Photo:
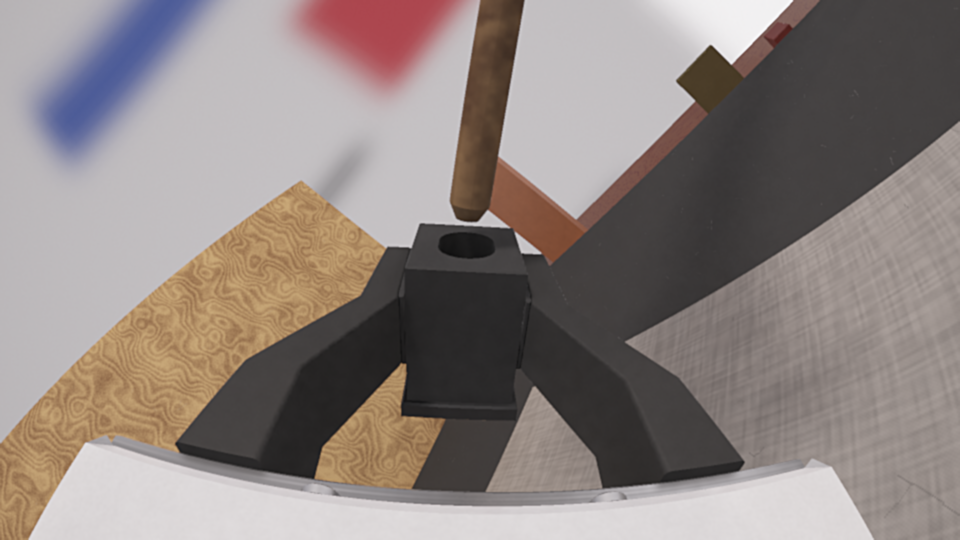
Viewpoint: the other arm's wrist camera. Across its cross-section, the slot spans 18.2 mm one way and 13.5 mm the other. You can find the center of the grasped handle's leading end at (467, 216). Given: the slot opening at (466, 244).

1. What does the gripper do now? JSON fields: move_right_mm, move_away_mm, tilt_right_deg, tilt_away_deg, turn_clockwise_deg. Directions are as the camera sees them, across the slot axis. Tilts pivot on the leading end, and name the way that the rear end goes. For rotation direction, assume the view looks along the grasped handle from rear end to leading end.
{"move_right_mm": 0.3, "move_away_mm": -2.4, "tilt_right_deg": -5, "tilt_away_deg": 0, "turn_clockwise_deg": -1}
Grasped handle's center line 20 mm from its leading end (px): (479, 134)
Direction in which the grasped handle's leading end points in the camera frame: [-0.16, 0.91, 0.39]
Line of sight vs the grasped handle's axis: 73.2 degrees
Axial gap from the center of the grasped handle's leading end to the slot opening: 6.2 mm
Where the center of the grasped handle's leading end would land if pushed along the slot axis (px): (465, 241)
